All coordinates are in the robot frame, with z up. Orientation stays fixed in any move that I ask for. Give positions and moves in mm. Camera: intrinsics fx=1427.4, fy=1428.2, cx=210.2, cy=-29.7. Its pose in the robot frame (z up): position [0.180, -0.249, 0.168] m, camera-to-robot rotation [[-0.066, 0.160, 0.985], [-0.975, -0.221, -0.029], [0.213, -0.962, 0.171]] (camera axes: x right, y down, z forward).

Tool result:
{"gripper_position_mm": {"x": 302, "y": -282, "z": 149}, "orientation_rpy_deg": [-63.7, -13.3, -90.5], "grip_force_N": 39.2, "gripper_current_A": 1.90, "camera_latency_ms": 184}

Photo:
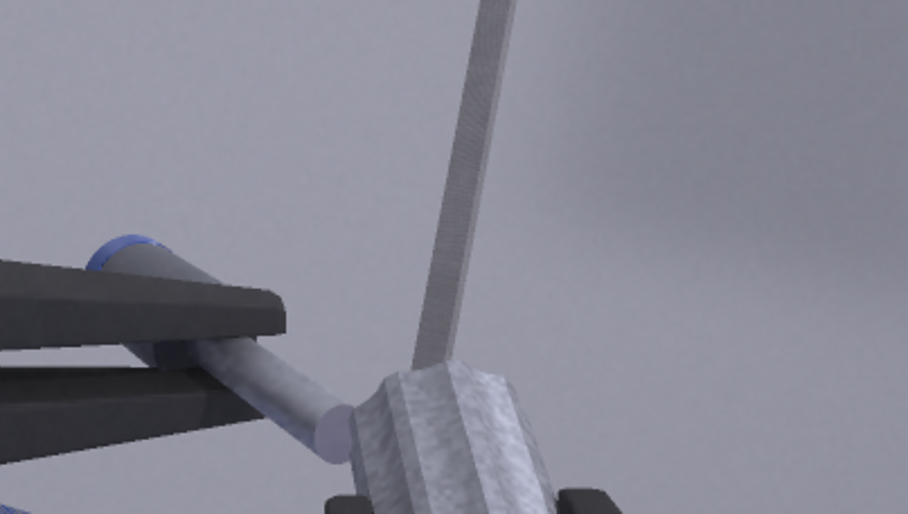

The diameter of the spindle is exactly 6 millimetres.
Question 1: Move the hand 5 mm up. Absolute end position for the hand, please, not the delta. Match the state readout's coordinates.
{"x": 302, "y": -282, "z": 154}
